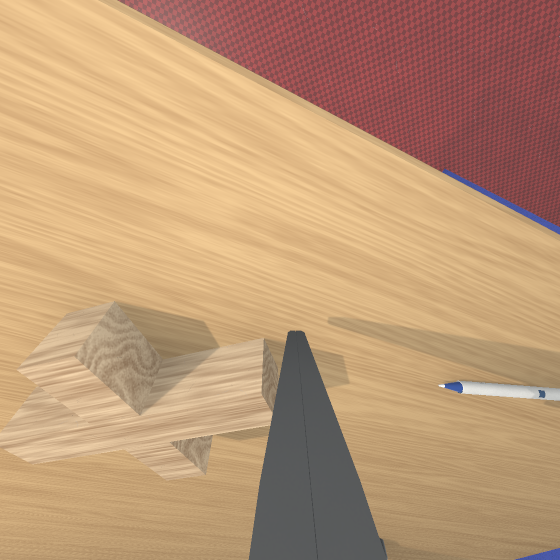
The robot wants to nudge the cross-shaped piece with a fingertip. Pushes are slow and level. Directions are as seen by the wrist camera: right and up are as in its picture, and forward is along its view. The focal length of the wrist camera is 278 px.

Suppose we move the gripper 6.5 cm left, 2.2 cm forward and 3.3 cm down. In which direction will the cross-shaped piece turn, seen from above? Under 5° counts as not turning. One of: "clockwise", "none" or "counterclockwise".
clockwise

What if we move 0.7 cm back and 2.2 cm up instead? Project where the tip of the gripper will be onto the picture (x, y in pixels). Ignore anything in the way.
[296, 285]

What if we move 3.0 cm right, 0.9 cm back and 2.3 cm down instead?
[367, 391]
